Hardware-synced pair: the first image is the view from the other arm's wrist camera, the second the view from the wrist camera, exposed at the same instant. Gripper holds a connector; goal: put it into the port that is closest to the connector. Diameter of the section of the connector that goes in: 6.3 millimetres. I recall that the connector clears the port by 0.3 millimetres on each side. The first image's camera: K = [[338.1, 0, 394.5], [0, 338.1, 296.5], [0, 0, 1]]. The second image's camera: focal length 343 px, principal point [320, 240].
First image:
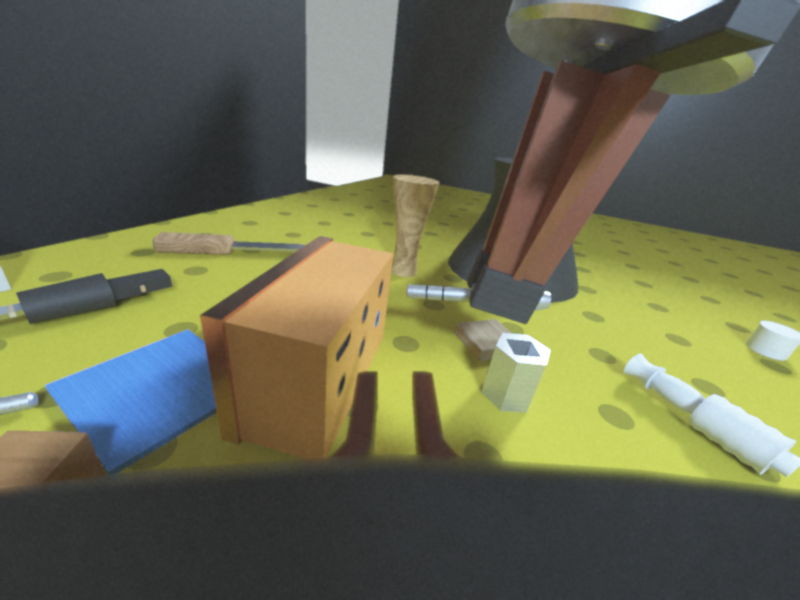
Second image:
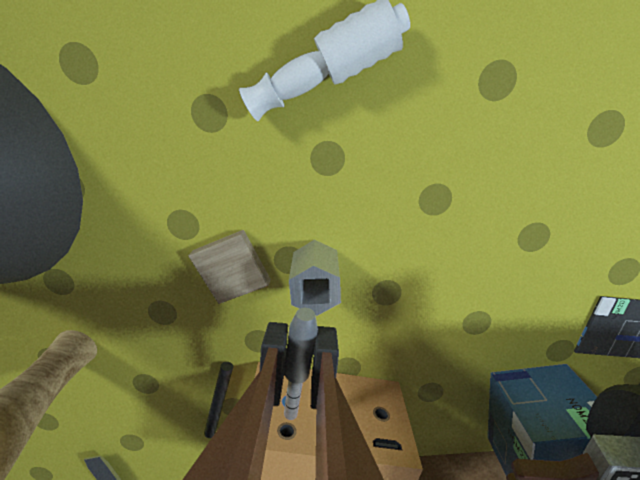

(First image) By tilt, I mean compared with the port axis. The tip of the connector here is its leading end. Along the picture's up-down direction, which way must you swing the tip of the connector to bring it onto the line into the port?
Upward

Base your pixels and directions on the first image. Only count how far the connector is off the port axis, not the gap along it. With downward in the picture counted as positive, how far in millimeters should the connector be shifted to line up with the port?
+1.2 mm

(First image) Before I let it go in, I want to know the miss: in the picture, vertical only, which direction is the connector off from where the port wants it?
Up
